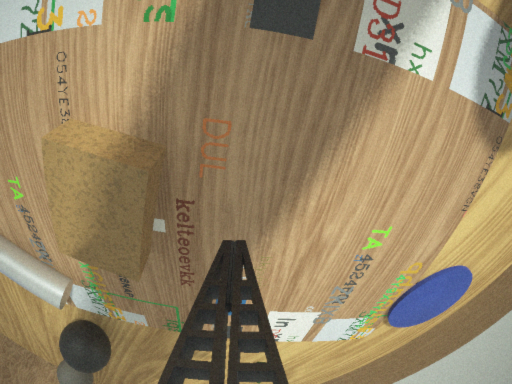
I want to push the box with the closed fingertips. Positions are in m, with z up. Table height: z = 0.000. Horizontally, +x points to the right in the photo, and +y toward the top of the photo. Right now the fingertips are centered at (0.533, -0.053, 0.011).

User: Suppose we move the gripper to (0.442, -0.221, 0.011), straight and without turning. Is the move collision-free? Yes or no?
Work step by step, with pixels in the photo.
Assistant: Path of the gripper's tip: (234, 245) to (157, 354)
Height above the table: 0.011 m to 0.011 m
Nothing is in the way.
Answer: Yes

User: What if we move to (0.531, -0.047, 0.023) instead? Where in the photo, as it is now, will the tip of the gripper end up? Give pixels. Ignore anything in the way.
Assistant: (229, 256)

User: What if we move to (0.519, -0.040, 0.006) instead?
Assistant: (205, 219)

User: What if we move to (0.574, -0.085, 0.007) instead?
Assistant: (308, 277)

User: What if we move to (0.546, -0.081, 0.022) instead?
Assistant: (260, 295)

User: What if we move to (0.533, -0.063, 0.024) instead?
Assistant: (234, 279)
